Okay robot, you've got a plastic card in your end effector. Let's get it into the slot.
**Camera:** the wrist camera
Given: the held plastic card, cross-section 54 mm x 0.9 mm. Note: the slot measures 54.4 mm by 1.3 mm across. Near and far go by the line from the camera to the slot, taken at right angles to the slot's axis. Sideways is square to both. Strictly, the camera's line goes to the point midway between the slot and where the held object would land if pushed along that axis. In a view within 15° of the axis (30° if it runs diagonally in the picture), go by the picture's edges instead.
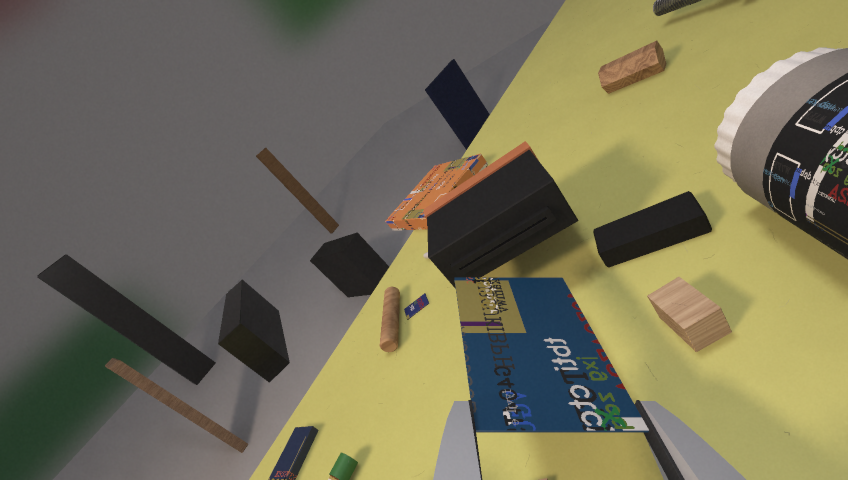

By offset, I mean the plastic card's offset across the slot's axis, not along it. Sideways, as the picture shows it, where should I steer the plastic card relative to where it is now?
Further right
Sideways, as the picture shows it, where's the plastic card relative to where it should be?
Too far left
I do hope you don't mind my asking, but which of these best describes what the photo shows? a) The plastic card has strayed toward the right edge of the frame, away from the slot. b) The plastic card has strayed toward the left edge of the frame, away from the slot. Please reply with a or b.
b
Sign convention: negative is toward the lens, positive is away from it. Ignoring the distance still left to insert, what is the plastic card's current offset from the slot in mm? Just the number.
5.5
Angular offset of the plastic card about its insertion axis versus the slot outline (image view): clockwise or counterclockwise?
clockwise
